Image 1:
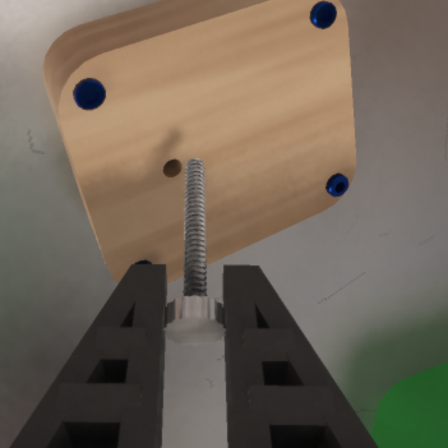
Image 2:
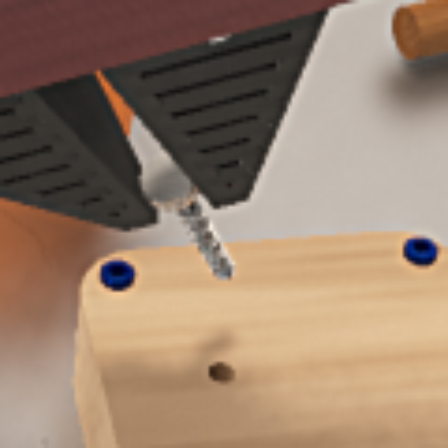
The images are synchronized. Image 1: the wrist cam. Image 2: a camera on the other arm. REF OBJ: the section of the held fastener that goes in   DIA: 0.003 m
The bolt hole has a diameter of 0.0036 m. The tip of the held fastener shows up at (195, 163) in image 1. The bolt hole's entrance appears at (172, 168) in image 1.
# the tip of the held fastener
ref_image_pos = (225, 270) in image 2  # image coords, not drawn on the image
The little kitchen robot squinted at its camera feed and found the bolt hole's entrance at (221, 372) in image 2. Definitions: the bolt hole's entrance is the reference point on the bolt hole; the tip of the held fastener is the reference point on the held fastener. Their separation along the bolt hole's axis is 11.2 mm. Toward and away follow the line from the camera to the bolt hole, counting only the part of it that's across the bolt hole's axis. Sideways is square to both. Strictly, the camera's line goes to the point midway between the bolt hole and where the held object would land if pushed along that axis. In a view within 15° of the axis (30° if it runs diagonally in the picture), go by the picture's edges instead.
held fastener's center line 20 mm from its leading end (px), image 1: (194, 290)
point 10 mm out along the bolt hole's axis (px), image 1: (195, 199)
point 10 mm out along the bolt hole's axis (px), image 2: (230, 316)
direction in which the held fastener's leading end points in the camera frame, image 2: [0.30, 0.53, 0.79]
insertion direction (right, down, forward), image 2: [-0.08, 0.80, 0.60]
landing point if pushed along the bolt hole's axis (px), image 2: (216, 333)
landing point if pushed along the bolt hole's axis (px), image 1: (169, 132)
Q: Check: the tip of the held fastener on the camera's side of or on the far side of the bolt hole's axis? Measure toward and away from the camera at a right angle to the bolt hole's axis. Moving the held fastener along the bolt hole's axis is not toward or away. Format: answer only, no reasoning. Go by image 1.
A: camera's side
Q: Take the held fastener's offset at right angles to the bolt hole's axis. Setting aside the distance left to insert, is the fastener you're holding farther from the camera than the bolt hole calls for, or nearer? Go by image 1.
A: Nearer
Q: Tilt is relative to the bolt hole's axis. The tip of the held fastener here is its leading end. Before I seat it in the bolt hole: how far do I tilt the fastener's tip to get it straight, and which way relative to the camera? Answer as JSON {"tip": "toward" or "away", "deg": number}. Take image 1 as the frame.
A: {"tip": "away", "deg": 5}
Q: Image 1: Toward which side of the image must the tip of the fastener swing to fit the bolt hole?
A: Left
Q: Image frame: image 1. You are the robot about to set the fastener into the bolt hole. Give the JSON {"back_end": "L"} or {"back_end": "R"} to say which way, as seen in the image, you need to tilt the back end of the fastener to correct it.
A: {"back_end": "R"}
